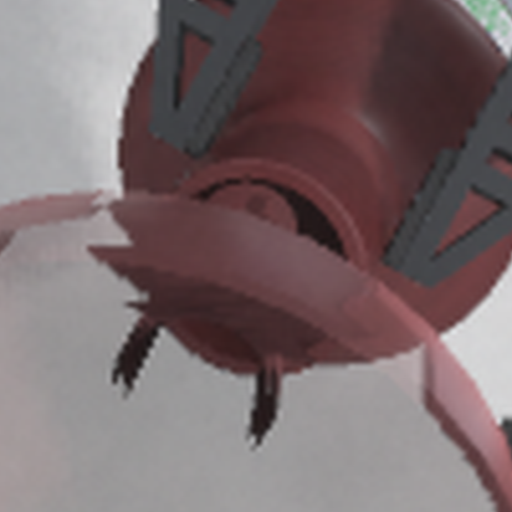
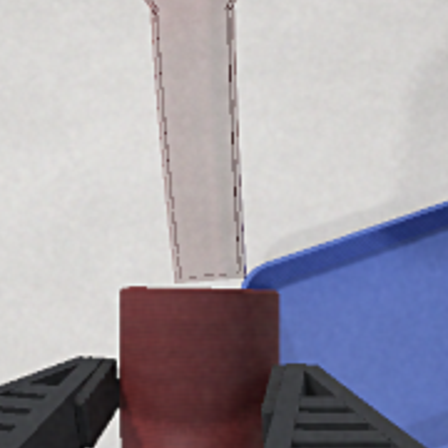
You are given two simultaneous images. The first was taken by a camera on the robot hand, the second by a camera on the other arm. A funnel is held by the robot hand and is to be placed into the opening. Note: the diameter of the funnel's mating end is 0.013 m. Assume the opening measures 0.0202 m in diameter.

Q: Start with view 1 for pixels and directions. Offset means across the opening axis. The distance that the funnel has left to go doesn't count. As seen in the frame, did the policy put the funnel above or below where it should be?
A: Above

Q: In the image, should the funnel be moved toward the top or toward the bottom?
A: Bottom

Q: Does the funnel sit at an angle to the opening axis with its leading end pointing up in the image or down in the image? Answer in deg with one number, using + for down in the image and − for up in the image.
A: 0

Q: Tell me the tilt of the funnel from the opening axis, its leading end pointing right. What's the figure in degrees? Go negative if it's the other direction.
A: -6

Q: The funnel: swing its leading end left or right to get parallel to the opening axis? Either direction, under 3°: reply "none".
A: Right

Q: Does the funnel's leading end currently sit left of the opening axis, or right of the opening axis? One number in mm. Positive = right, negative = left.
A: 0
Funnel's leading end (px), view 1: (247, 231)
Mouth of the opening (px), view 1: (252, 272)
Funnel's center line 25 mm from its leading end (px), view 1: (219, 315)
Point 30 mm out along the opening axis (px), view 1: (182, 379)
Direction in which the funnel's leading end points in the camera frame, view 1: [-0.08, -0.19, 0.98]
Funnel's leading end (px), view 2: (210, 281)
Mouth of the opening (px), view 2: (200, 289)
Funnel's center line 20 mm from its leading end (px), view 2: (199, 143)
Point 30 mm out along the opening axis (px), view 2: (206, 94)
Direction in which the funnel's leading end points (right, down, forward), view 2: [0.10, 0.99, -0.11]
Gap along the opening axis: 1 mm
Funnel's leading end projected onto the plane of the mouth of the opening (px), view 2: (210, 289)
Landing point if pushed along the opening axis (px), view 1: (249, 228)

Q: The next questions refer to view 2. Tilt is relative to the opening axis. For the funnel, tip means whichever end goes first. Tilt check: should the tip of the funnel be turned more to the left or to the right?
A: left

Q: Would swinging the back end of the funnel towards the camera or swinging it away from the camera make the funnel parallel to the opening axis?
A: Away

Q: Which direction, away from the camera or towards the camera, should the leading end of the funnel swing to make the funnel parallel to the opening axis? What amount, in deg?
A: 2° towards
